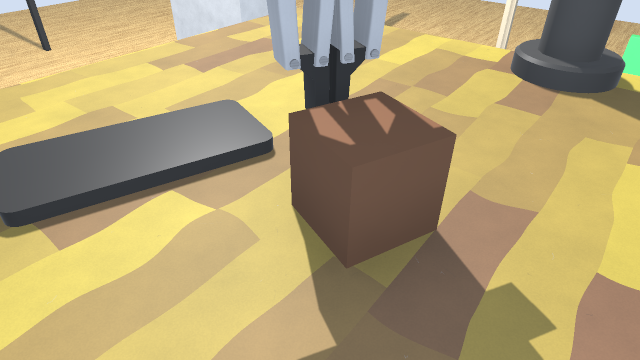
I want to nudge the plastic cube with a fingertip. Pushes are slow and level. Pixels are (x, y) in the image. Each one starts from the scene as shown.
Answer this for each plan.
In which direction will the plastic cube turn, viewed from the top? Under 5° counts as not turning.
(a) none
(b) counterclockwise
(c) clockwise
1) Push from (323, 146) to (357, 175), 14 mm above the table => c
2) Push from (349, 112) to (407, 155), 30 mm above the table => c
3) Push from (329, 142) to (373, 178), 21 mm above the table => c
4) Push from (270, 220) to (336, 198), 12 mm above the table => c
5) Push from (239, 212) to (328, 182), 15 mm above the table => c
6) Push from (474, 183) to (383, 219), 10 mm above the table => c
